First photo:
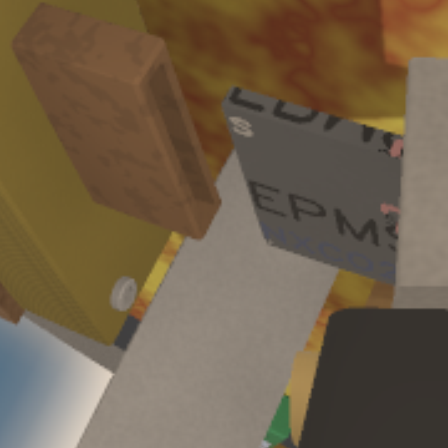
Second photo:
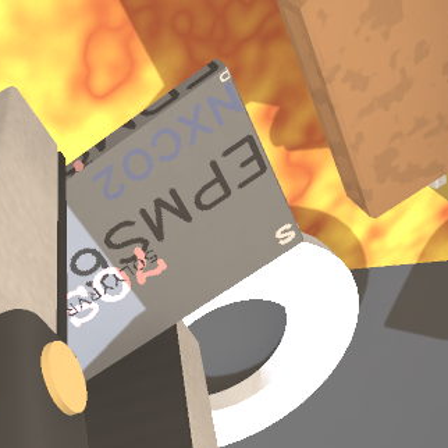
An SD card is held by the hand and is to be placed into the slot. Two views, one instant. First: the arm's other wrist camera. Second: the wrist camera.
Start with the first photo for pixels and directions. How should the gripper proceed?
It's lined up and straight, so slide it straight in.
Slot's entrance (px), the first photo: (185, 150)
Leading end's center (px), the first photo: (248, 172)
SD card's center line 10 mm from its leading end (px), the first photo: (347, 203)
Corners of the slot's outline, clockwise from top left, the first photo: (162, 60), (215, 205), (205, 225), (148, 82)
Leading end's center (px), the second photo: (265, 158)
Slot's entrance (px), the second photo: (326, 116)
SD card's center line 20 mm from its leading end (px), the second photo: (98, 271)
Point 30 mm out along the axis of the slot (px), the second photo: (73, 288)
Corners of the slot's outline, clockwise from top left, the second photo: (282, 6), (297, 15), (362, 205), (349, 194)
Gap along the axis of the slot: 6.8 mm
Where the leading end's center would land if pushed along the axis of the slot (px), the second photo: (327, 116)
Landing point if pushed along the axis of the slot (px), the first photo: (185, 151)
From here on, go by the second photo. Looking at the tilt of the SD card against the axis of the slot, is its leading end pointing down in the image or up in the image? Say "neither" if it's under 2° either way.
neither
